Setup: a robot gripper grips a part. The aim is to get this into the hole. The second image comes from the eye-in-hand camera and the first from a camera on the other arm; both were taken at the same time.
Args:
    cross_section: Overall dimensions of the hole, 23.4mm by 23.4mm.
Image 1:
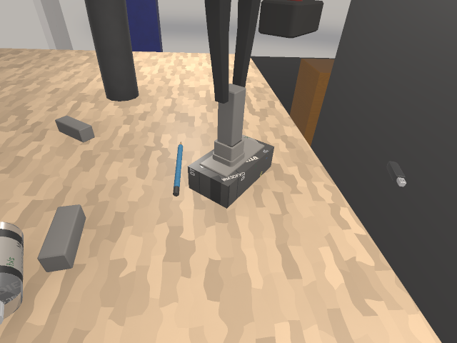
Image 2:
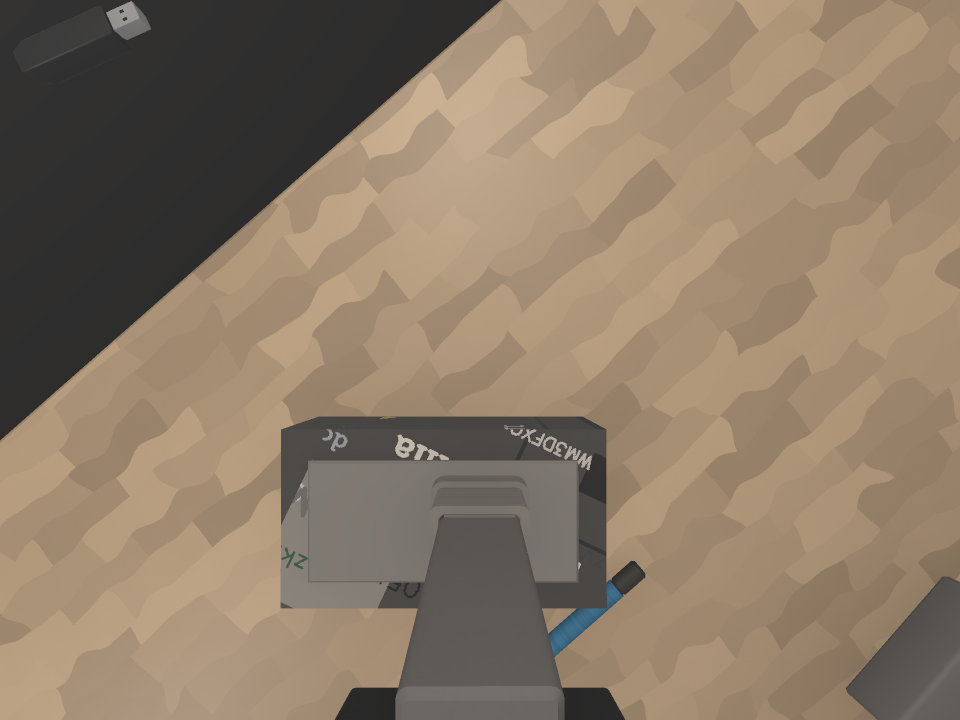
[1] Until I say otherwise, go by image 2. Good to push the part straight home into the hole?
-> Yes. It's lined up and straight, so push it straight in.
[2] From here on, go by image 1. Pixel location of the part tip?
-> (229, 140)
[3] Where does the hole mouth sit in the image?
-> (229, 140)
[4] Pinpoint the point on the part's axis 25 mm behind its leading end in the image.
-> (230, 122)
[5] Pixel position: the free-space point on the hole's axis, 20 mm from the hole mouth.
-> (230, 126)
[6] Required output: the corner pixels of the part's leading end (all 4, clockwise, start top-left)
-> (217, 140), (227, 134), (241, 139), (231, 146)
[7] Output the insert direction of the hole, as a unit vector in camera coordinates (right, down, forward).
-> [-0.04, 0.80, 0.60]
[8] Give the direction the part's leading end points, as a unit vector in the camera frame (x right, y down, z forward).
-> [-0.04, 0.80, 0.60]
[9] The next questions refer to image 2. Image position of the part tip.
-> (479, 556)
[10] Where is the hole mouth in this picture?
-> (479, 555)
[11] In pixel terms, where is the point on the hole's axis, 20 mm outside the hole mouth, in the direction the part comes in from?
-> (479, 592)
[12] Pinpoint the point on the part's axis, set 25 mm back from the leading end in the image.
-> (479, 605)
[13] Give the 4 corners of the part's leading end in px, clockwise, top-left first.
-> (443, 519), (516, 519), (516, 592), (443, 593)
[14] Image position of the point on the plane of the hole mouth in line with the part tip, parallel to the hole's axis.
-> (479, 556)
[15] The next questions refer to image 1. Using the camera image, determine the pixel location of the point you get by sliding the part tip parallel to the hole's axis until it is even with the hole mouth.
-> (229, 140)
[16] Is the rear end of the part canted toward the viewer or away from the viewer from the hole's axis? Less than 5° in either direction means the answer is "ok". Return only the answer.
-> ok
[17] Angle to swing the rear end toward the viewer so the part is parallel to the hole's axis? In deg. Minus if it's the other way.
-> -0.1
